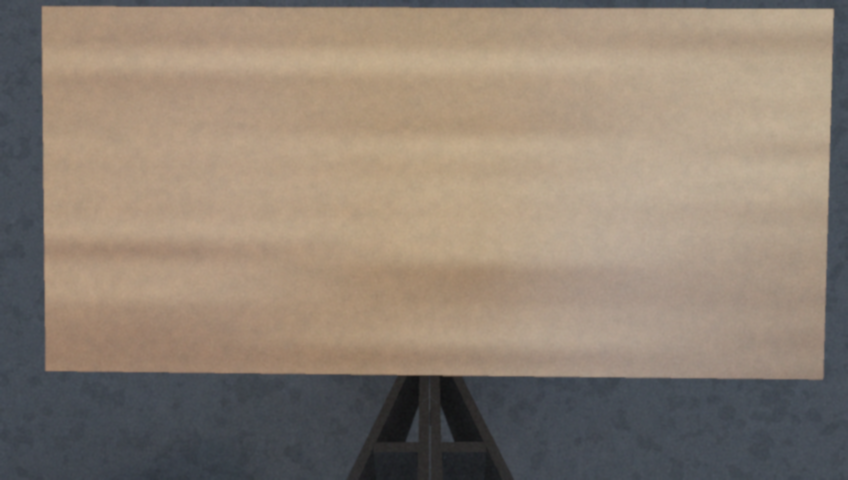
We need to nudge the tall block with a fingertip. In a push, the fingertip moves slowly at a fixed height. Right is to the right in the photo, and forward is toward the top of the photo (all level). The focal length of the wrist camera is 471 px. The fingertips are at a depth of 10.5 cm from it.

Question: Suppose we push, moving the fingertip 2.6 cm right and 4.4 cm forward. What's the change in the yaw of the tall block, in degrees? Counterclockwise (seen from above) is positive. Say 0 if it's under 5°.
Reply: 42
